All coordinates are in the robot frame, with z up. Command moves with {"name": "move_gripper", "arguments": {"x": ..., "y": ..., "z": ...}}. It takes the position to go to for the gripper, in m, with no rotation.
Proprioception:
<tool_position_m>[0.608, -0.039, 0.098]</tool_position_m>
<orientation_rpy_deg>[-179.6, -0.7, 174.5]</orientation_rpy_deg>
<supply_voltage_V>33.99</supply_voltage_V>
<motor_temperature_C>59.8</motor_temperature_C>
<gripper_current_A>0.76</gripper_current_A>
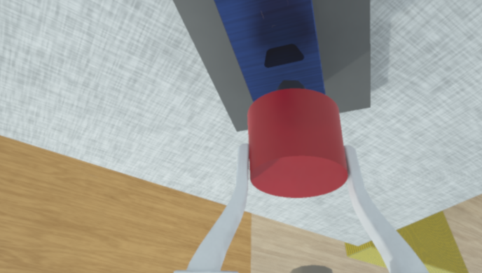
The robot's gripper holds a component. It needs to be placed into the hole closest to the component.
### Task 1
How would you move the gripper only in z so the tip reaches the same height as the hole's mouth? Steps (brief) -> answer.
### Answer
Now at [0.608, -0.039, 0.098]
Move by [0.000, 0.000, -0.011]
x: 0.608 + 0.000 = 0.608
y: -0.039 + 0.000 = -0.039
z: 0.098 - 0.011 = 0.087
Answer: {"name": "move_gripper", "arguments": {"x": 0.608, "y": -0.039, "z": 0.087}}

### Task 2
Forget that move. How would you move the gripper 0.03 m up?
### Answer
{"name": "move_gripper", "arguments": {"x": 0.608, "y": -0.039, "z": 0.128}}
